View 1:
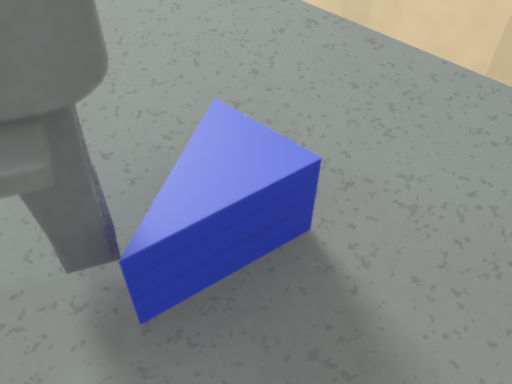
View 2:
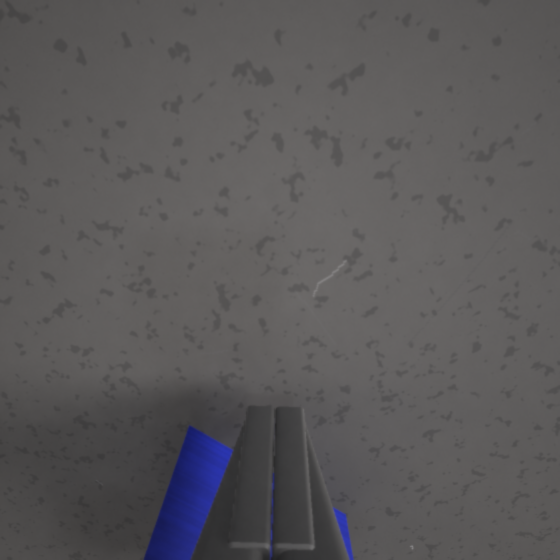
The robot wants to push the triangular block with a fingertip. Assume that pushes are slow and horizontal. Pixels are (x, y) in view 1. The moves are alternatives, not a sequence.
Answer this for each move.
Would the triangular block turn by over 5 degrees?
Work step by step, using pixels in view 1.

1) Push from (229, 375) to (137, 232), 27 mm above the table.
Center of mass: (224, 204)
Looking along the push, its line passes 33 mm left of the center of mass.
Pushing on the left turns it clockwise.
Answer: Yes.

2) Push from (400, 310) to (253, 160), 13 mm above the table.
Center of mass: (224, 204)
Looking along the push, its line passes 26 mm right of the center of mass.
Pushing on the right turns it counterclockwise.
Answer: Yes.

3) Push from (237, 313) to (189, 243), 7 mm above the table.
Center of mass: (224, 204)
Looking along the push, its line passes 16 mm left of the center of mass.
Pushing on the left turns it clockwise.
Answer: Yes.
